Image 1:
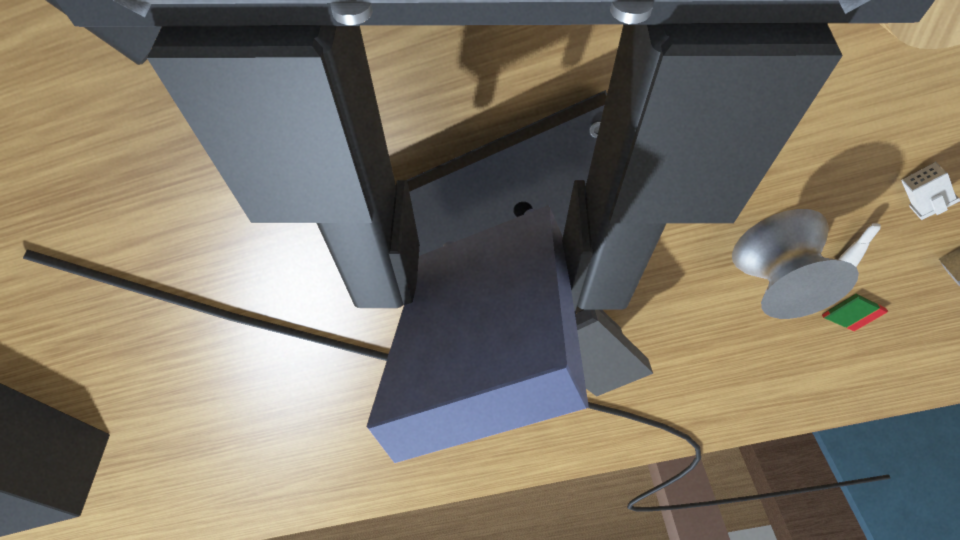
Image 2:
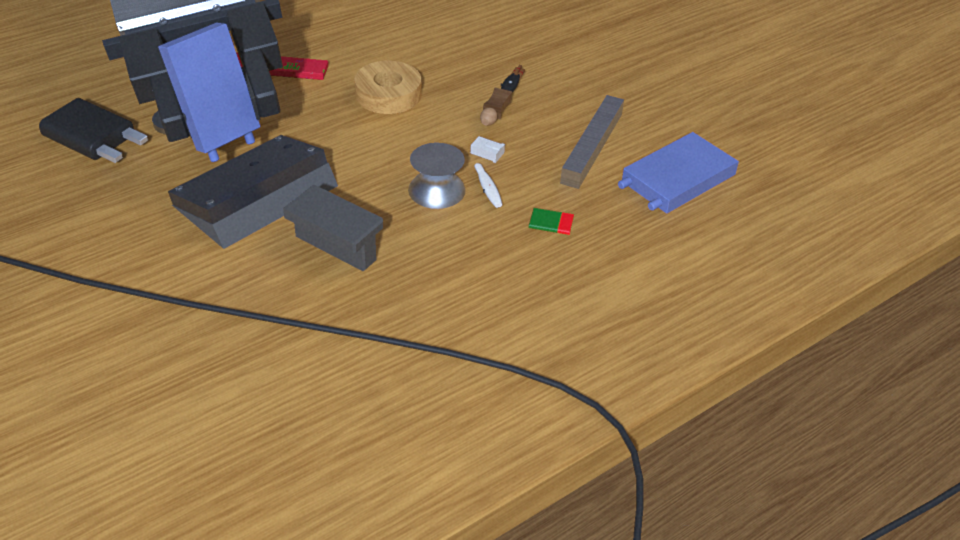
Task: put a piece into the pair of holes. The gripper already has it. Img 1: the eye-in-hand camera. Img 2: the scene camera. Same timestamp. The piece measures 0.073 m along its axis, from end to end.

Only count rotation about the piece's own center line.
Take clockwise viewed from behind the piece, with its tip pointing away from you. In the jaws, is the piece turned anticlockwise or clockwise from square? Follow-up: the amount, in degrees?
25° anticlockwise
